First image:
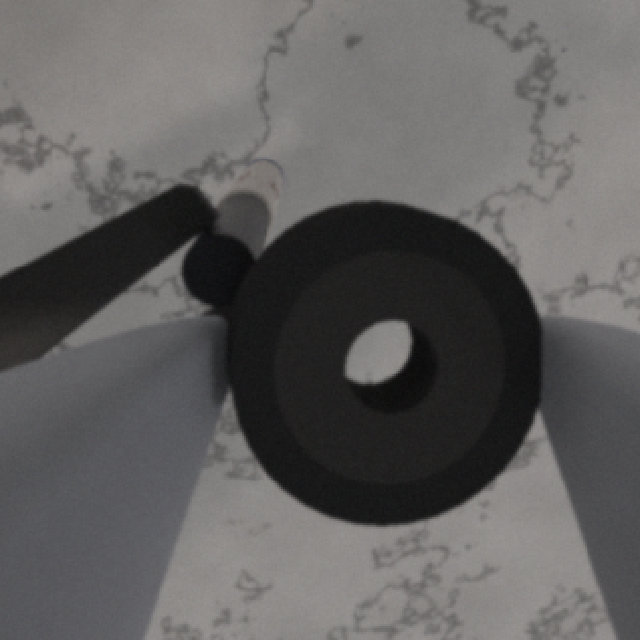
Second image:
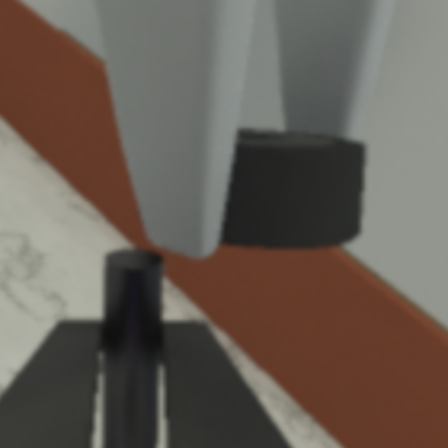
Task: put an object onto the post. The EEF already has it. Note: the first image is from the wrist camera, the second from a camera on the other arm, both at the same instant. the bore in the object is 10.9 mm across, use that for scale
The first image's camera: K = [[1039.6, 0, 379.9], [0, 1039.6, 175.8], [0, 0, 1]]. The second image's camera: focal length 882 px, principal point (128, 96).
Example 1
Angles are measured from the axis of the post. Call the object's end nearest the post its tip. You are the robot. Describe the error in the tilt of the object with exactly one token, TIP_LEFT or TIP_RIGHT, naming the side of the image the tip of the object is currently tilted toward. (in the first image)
TIP_LEFT
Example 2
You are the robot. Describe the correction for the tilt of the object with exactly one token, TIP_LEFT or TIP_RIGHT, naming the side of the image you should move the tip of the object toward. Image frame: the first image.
TIP_RIGHT
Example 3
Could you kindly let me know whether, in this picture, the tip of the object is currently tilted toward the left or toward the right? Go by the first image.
The tip is tilted toward the left.
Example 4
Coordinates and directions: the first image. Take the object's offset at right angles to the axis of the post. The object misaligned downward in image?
Yes
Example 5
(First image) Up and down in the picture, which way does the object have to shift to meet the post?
Up
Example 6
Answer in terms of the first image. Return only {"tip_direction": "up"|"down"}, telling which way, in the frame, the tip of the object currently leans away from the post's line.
{"tip_direction": "down"}
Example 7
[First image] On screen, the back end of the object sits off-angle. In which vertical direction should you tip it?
Down
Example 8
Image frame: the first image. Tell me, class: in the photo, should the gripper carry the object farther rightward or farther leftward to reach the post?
It should carry it farther leftward.
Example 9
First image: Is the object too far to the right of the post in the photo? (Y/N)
Y
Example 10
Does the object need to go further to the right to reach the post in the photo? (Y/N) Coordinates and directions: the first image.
N
